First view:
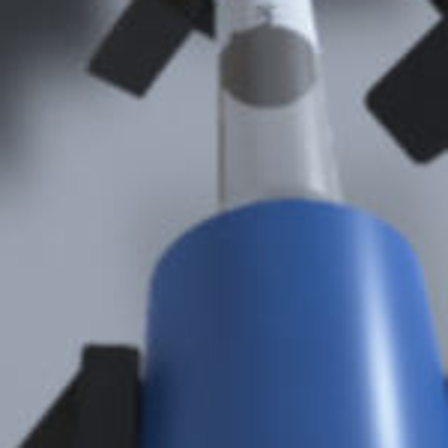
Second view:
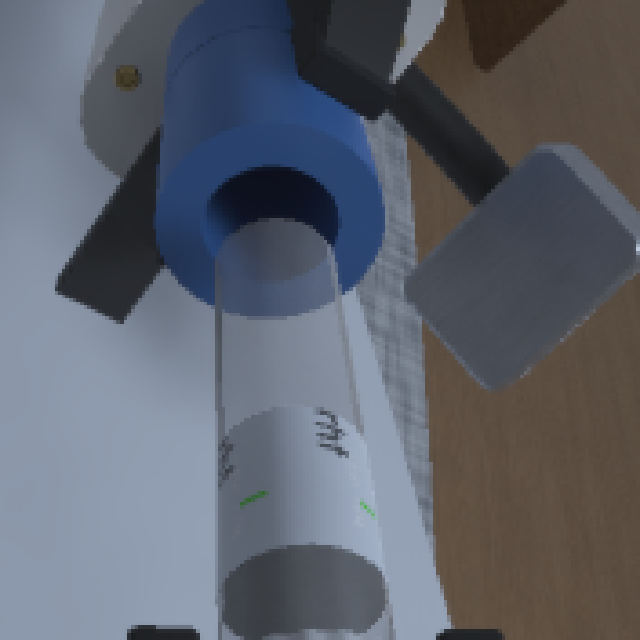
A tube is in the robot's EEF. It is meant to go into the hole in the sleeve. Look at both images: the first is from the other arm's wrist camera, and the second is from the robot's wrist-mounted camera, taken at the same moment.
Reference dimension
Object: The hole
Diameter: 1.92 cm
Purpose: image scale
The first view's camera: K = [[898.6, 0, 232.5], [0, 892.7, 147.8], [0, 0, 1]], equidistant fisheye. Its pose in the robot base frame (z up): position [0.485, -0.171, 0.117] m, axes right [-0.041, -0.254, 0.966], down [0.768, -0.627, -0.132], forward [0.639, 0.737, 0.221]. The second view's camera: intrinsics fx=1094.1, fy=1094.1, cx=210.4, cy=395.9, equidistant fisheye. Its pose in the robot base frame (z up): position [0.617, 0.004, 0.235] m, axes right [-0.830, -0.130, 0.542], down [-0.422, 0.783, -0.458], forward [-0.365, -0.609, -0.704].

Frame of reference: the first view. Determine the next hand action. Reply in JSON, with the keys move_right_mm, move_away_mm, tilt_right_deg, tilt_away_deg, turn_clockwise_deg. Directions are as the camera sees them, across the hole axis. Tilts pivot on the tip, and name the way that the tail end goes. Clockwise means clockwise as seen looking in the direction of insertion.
{"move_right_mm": 0.0, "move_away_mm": 0.0, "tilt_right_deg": 0, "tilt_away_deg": 0, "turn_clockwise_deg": 0}
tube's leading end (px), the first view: (281, 237)
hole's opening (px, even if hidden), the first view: (286, 298)
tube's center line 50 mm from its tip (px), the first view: (265, 24)
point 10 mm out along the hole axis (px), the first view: (282, 238)
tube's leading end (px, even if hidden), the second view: (274, 266)
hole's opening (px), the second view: (270, 225)
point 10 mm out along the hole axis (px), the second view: (274, 265)
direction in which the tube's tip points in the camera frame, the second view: [0.00, -0.65, 0.76]
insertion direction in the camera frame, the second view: [0.00, -0.65, 0.76]
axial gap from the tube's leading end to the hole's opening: 10.2 mm
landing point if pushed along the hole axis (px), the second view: (270, 225)
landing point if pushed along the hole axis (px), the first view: (286, 298)
